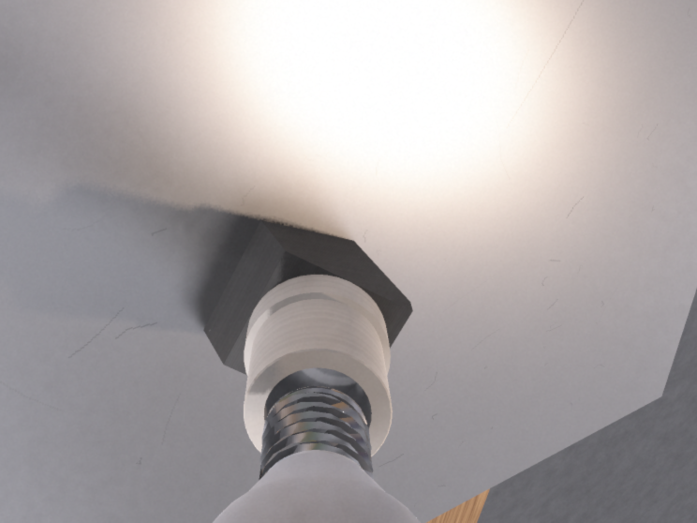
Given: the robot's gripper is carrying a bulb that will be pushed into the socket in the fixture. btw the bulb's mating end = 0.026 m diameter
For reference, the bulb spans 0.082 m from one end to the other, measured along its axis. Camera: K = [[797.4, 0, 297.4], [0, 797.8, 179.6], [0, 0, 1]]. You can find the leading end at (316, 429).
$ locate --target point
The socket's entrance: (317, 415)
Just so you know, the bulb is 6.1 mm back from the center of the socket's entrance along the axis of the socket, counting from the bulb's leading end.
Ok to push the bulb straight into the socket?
Yes. It's lined up and straight, so push it straight in.
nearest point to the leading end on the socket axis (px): (317, 429)
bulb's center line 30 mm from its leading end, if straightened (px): (316, 517)
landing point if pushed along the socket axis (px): (315, 414)
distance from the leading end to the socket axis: 1 mm
